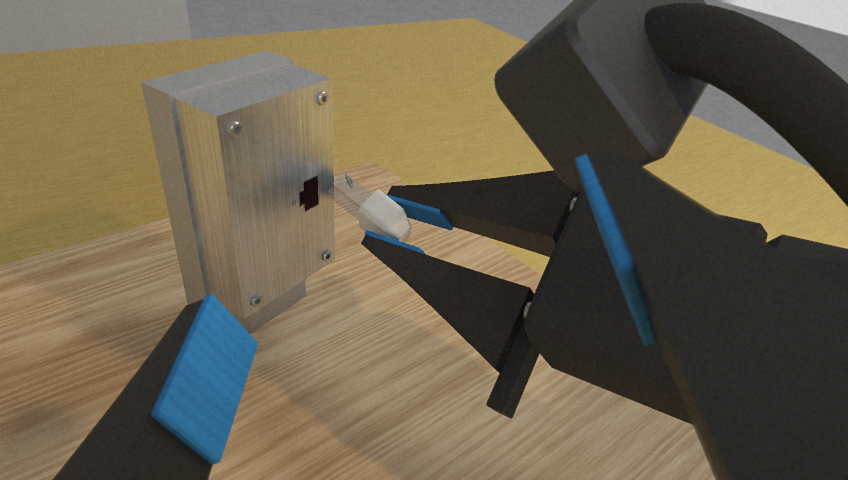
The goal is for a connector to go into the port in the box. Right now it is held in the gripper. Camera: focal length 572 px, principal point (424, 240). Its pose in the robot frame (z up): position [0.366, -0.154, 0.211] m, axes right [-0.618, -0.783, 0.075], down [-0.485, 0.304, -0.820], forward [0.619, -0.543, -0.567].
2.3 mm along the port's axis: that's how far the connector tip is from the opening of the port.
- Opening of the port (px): (311, 193)
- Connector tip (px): (338, 184)
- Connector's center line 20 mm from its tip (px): (378, 216)
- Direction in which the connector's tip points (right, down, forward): [-0.76, -0.62, 0.19]
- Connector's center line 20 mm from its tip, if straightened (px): (379, 202)
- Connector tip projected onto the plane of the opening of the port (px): (334, 181)
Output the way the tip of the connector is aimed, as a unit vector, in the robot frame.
[0.89, 0.31, 0.34]
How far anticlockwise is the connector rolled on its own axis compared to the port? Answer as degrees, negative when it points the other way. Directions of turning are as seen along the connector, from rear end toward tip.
26.4
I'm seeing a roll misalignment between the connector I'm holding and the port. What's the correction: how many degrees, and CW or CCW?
26.4° CW
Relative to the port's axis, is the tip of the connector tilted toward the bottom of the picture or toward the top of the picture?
Up
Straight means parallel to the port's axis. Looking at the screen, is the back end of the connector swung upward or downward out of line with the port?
downward
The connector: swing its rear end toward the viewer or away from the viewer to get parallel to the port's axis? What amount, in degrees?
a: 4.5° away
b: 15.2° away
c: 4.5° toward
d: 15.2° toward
d
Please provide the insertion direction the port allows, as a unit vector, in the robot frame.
[0.96, 0.27, 0.00]
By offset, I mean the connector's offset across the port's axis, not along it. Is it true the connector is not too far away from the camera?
No
